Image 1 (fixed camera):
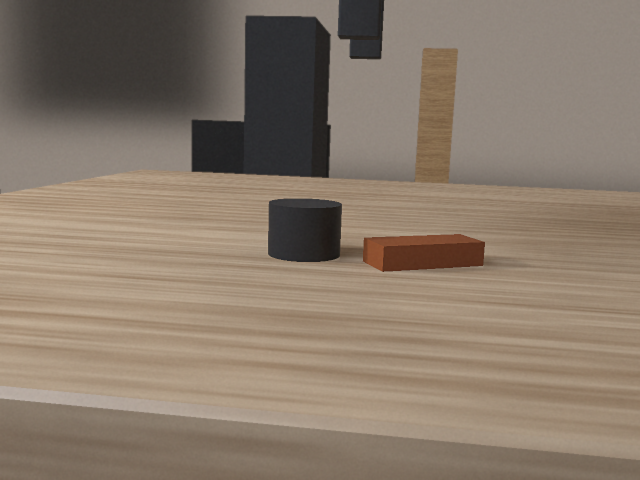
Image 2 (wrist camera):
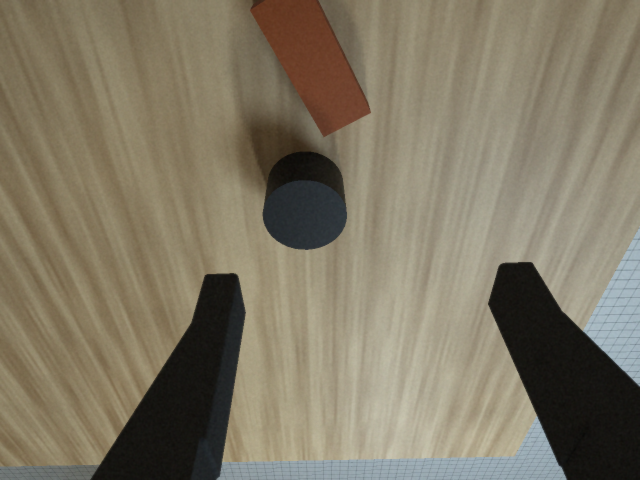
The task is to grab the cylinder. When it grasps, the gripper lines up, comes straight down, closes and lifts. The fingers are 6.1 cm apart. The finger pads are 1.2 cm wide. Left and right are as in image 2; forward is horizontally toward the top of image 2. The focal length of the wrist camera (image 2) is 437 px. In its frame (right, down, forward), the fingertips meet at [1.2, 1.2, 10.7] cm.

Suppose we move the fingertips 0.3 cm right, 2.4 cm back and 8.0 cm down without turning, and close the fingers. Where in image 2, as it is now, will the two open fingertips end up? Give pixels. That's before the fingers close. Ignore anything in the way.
[278, 201] and [422, 195]

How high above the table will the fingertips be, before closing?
1.0 cm

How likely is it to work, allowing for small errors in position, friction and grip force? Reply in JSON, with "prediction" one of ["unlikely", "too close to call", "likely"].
{"prediction": "unlikely"}
